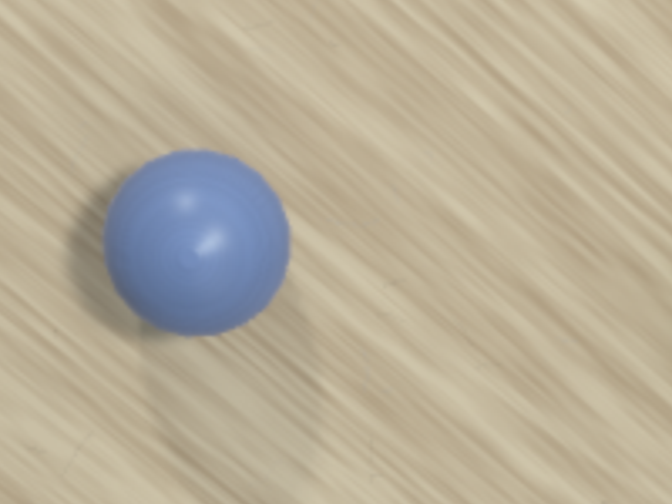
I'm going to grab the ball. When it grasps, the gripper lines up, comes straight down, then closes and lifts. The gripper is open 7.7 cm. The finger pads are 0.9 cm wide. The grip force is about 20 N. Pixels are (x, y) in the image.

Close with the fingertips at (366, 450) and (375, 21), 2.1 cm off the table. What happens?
The fingers miss it, and close on air.
